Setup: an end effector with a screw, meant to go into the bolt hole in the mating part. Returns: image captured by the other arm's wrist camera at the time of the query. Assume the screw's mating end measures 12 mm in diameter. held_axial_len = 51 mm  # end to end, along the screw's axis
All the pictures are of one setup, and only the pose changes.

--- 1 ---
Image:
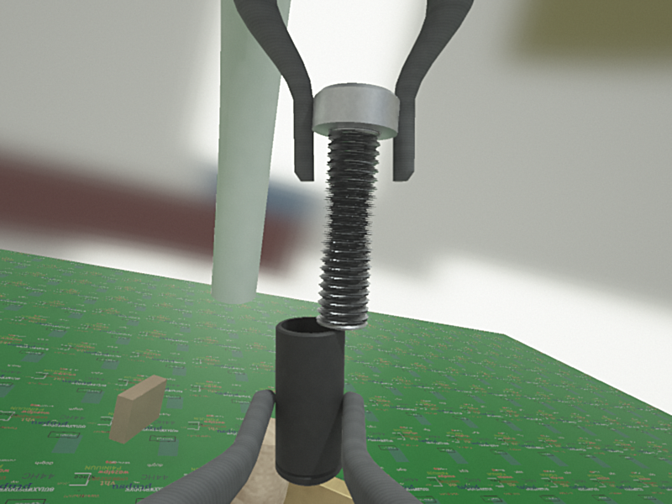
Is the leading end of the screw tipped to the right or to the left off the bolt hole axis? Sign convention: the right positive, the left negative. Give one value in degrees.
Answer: -3

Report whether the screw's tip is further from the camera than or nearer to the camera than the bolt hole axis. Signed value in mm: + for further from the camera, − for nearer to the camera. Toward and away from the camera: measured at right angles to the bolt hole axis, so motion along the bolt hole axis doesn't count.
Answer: -0.3

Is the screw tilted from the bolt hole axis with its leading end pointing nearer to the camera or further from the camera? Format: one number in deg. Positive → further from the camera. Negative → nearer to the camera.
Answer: 0

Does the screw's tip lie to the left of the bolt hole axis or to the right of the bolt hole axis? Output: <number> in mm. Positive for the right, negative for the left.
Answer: 7.1
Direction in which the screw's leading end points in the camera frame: [-0.06, 0.99, 0.08]

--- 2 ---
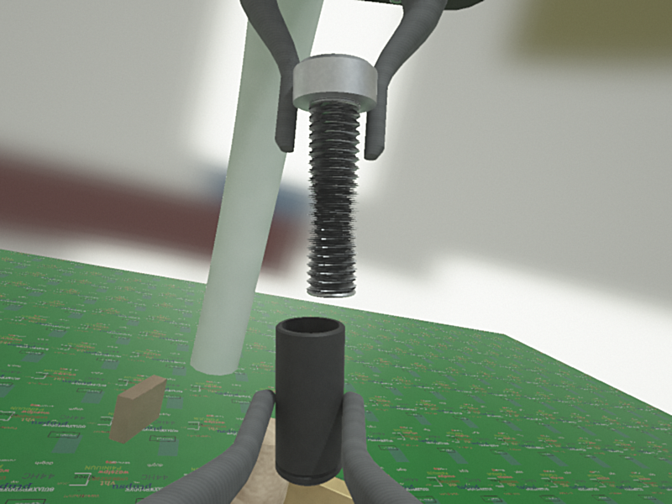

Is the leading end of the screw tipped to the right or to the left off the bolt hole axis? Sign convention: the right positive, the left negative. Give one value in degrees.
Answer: 0

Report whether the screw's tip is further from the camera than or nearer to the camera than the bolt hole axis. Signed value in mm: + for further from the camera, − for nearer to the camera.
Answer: 2.2

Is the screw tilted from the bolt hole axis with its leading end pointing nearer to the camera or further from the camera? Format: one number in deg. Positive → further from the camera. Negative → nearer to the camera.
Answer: 0

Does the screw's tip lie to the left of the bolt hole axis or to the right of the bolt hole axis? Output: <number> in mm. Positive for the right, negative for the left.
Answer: 4.7
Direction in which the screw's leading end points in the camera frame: [-0.02, 1.00, 0.09]

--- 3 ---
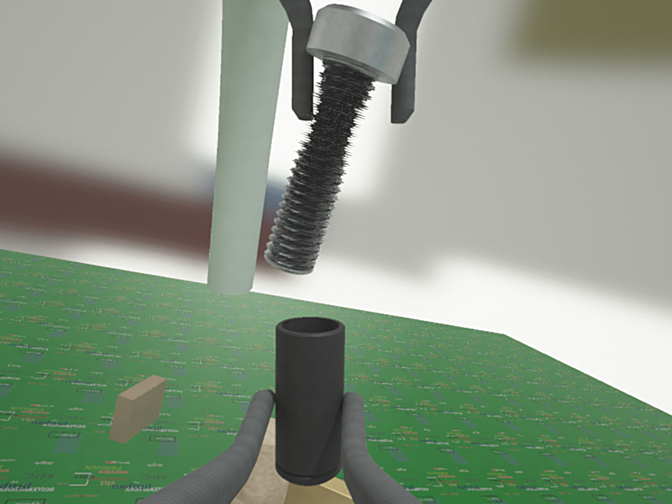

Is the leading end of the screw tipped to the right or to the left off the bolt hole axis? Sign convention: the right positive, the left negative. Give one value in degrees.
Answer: -17

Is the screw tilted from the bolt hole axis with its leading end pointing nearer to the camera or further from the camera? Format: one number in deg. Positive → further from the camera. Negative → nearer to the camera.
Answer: 14

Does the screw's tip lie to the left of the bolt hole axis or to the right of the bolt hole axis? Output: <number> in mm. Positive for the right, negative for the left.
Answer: -5.0
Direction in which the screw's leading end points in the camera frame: [-0.32, 0.90, 0.28]

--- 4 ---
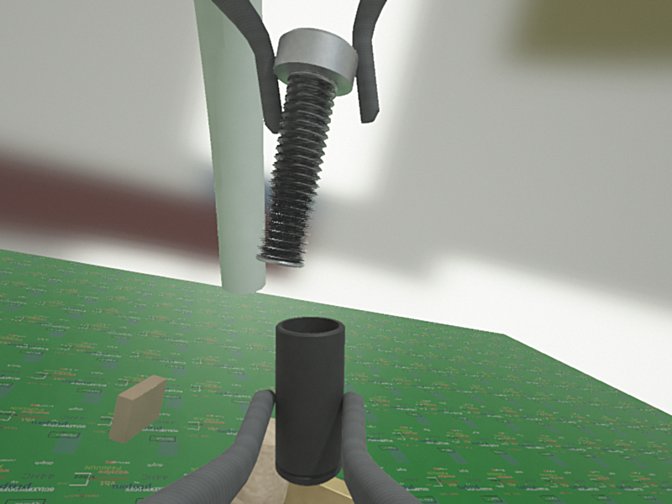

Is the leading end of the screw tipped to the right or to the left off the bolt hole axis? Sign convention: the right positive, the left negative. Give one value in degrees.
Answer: -10

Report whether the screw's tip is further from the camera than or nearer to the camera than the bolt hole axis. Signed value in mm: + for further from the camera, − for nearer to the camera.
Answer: 4.6

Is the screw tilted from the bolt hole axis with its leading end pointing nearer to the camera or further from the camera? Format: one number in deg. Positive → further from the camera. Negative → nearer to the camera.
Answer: -1

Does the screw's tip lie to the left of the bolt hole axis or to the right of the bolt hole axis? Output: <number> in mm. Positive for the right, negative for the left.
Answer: -7.1
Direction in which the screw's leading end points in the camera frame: [-0.19, 0.98, 0.04]

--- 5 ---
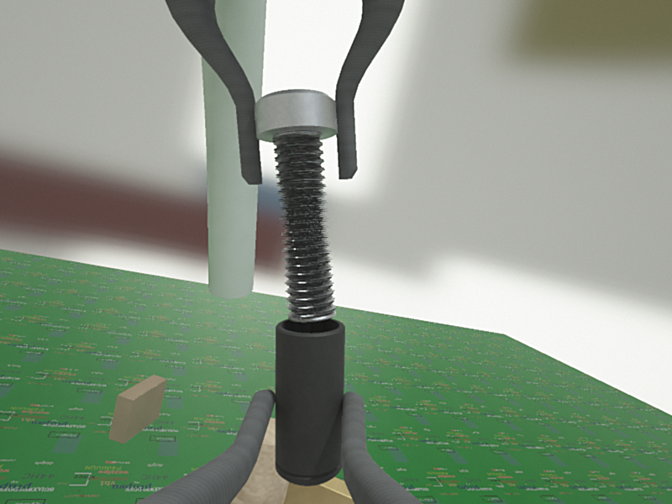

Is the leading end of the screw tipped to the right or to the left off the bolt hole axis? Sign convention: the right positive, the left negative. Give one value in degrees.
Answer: 5

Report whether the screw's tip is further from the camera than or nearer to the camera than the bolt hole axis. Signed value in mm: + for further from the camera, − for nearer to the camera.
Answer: 4.7

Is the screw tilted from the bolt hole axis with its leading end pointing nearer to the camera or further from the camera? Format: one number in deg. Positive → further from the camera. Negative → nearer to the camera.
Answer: -1

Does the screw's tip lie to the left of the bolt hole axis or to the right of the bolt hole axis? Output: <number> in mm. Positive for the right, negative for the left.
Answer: 0.4
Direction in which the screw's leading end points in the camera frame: [0.08, 0.99, 0.08]

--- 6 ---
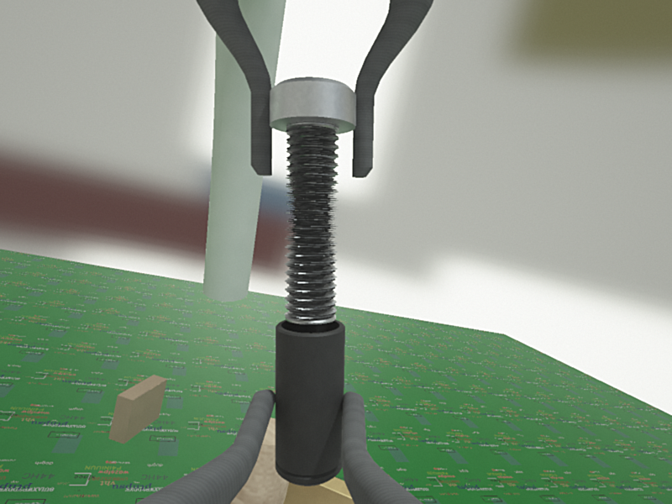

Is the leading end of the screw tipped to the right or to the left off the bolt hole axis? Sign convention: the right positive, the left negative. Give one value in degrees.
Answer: 0

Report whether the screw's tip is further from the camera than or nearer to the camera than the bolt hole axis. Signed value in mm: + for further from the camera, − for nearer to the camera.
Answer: 0.0

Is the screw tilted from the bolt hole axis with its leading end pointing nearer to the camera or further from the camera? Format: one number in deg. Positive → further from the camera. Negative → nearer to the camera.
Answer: 0

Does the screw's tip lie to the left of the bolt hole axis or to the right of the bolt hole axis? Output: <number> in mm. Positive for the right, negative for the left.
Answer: 0.0
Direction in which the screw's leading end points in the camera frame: [-0.02, 1.00, 0.09]

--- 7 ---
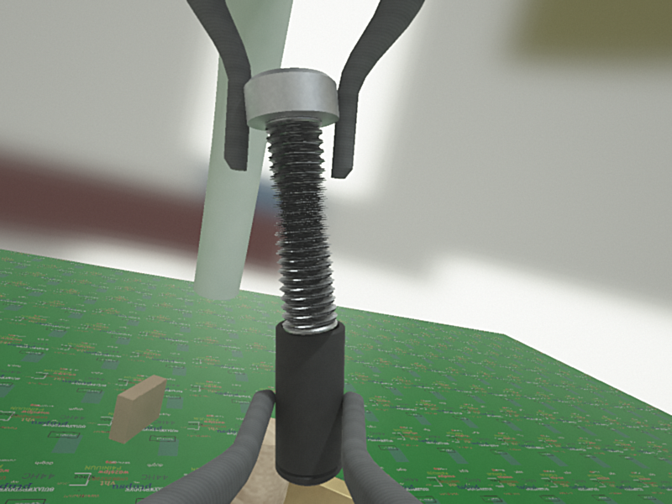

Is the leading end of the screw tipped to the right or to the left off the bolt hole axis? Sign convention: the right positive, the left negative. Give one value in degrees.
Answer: 5

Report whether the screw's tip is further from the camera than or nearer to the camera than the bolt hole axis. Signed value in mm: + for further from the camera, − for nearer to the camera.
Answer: -5.3

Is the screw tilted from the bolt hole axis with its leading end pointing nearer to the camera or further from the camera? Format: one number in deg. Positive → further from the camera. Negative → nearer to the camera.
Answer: 1
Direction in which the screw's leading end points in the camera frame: [0.07, 0.99, 0.10]

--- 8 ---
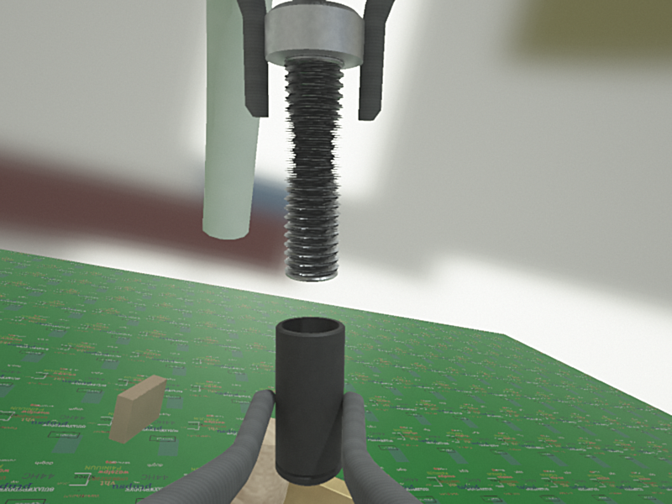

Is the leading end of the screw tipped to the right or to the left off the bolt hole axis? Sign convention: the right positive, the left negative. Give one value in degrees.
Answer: 0

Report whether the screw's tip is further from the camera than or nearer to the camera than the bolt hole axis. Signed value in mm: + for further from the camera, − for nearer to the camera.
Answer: -3.1

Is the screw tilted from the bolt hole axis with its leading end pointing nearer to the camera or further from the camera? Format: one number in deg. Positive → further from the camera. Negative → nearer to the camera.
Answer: 9

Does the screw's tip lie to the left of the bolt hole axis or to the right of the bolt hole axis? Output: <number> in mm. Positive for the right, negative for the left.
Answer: 0.1
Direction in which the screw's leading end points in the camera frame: [-0.03, 0.97, 0.24]
